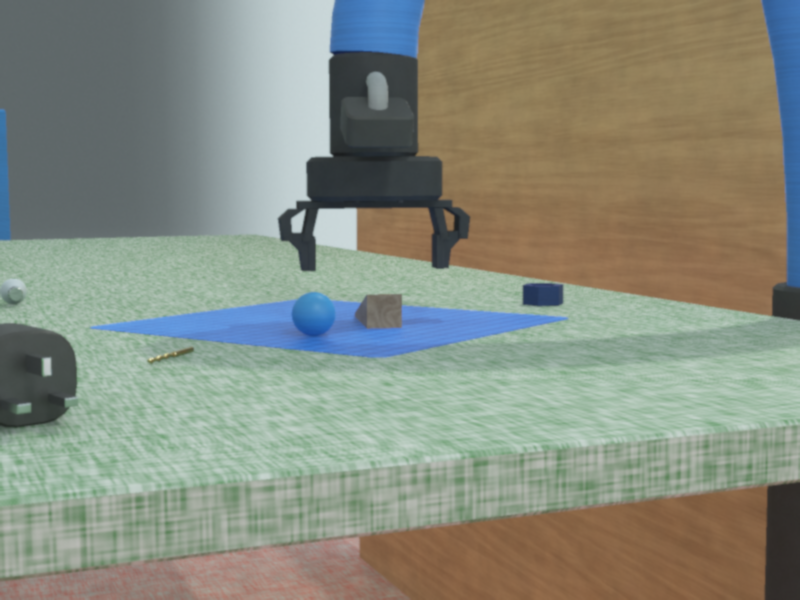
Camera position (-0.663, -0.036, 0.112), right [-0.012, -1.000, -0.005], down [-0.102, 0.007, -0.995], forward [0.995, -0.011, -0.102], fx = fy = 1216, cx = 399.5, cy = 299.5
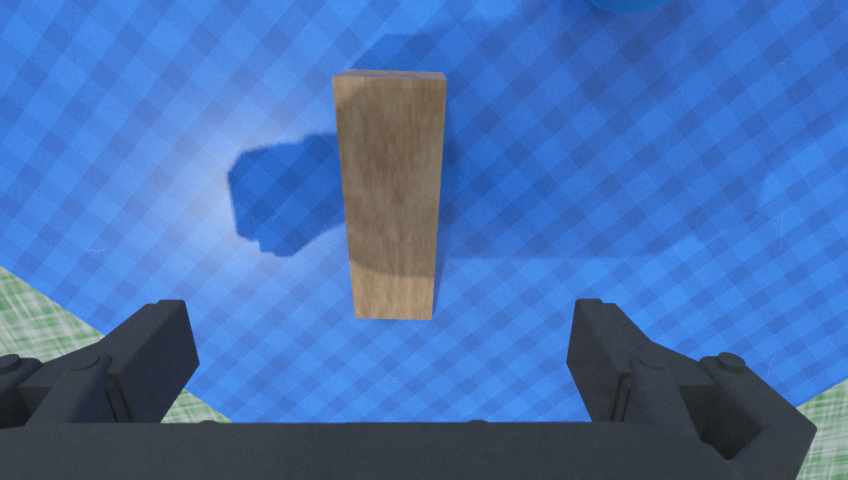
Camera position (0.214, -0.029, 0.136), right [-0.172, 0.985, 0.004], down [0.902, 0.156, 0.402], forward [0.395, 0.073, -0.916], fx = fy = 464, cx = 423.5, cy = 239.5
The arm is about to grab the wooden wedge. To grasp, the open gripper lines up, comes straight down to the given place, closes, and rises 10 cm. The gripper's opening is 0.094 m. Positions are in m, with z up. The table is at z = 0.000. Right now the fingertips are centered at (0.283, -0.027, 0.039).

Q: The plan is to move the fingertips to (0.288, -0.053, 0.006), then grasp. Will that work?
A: No
